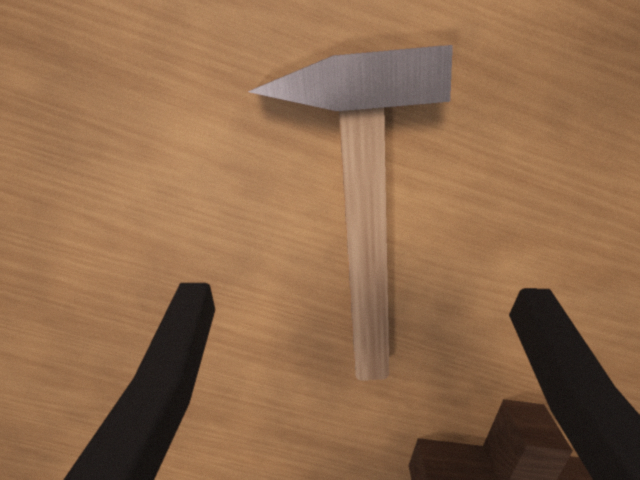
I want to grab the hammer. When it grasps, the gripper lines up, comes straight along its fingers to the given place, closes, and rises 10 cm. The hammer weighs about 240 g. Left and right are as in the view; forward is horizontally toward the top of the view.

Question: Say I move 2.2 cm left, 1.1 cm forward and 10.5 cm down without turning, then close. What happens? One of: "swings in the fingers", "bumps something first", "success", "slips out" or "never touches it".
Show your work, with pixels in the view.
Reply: Open fingertips: (219, 154) and (376, 156)
Their height above the table: 0.7 cm
Way in: a finger hits the hammer at (385, 177).
Answer: bumps something first
